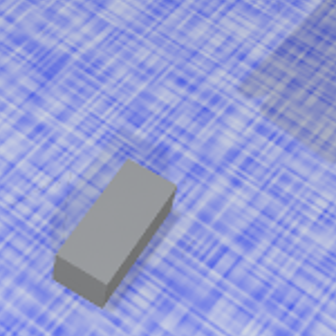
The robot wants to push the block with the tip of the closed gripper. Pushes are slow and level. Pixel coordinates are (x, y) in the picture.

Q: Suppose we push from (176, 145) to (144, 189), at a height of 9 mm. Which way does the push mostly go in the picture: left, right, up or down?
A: down

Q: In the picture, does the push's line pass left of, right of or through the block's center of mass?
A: Through it

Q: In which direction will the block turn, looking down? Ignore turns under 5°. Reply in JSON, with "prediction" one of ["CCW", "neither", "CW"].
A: {"prediction": "neither"}
